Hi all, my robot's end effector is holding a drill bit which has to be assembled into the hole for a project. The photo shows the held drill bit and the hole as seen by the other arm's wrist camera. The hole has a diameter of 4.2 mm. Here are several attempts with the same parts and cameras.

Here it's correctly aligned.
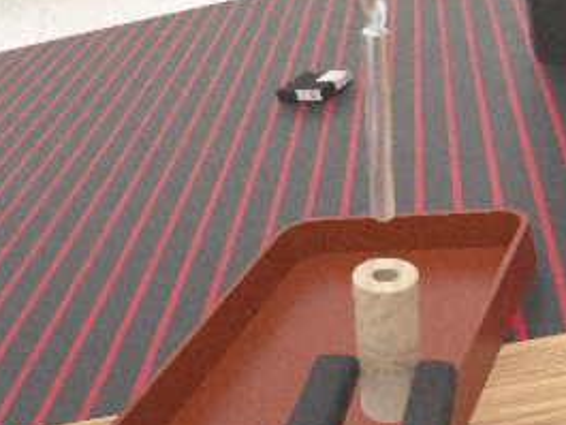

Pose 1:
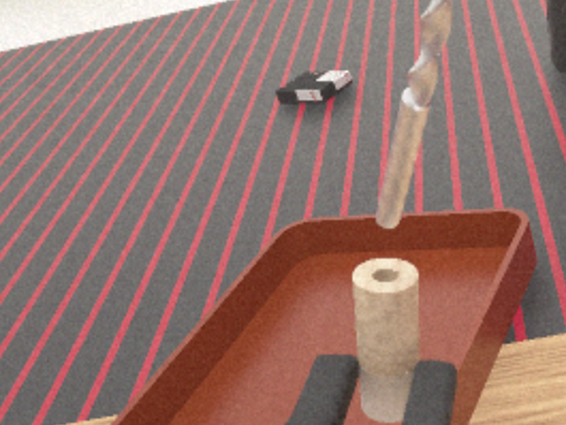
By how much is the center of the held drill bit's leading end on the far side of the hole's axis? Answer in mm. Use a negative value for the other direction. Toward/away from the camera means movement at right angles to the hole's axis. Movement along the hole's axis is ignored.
-2.3
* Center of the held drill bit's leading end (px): x=387, y=219

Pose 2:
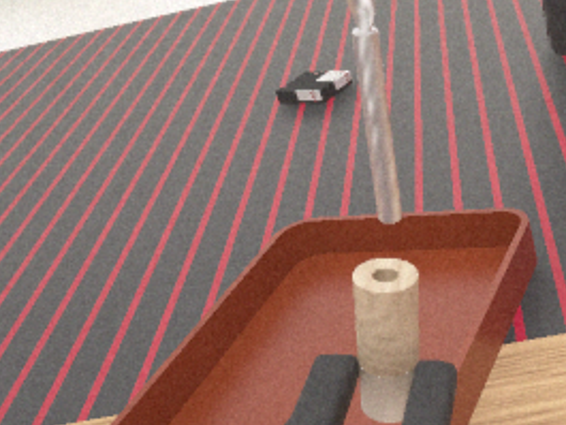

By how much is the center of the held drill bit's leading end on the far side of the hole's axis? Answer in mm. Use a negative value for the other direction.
-0.8
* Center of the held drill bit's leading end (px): x=390, y=219

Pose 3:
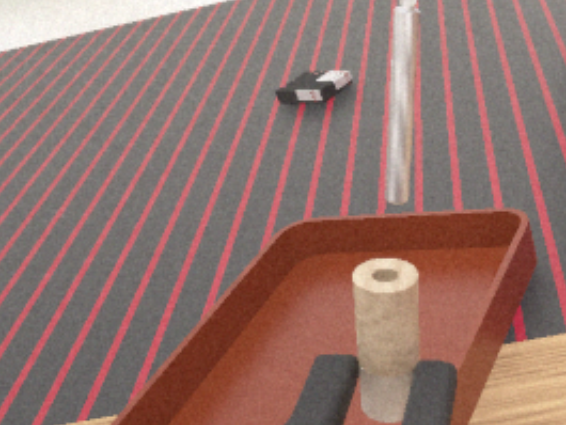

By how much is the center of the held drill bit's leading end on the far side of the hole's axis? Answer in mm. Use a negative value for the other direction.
2.4
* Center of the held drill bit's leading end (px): x=396, y=200

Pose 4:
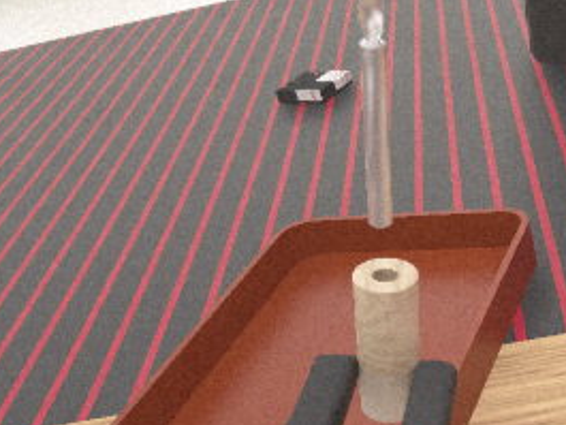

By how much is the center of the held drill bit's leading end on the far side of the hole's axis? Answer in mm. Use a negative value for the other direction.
1.2
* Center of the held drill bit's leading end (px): x=380, y=223

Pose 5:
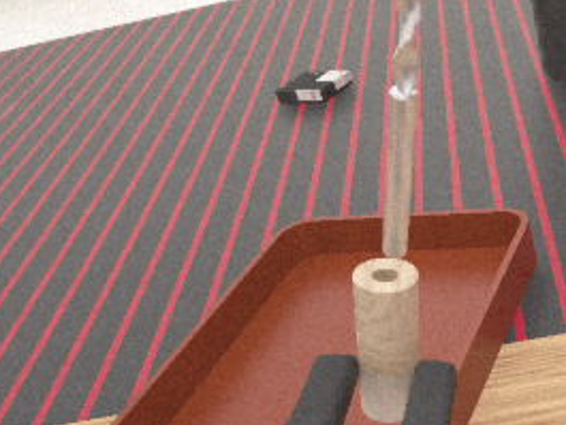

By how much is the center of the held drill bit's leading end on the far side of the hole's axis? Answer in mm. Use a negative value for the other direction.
-4.1
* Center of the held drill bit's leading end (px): x=394, y=251

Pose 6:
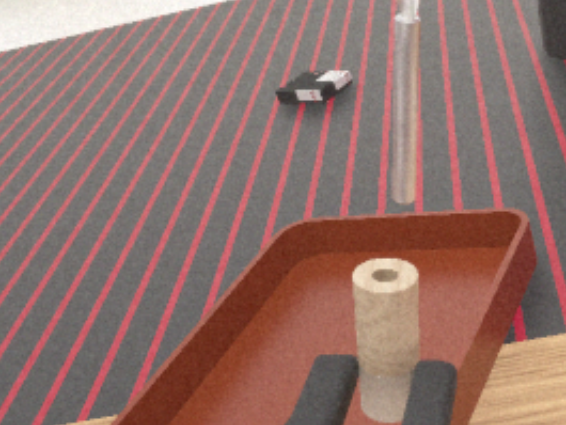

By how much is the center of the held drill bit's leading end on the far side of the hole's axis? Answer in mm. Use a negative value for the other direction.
4.4
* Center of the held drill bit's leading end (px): x=403, y=199
